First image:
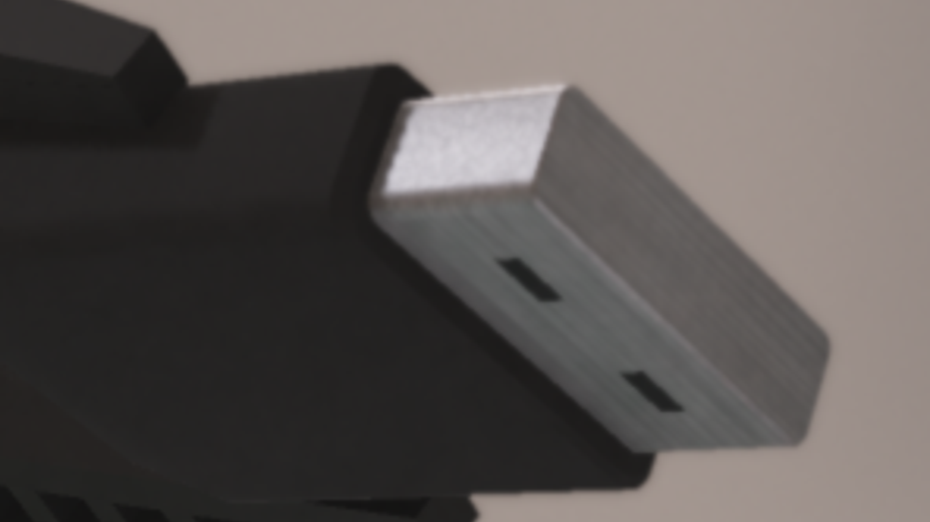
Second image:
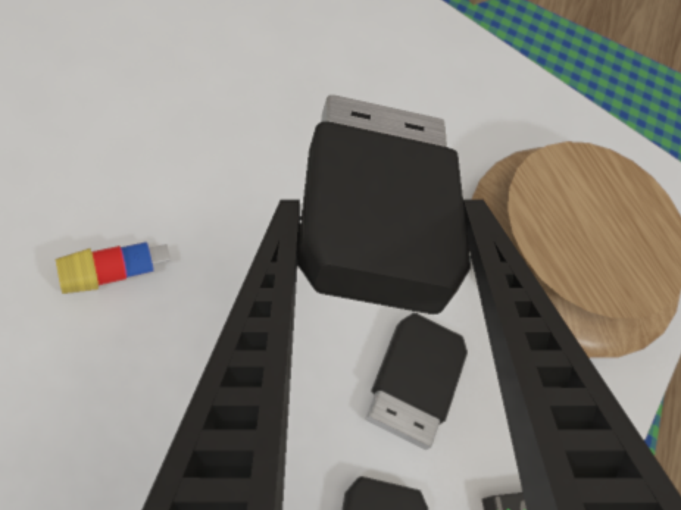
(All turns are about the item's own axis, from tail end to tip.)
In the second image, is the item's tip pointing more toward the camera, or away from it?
away
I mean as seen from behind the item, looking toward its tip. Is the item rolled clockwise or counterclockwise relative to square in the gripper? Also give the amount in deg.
14° clockwise
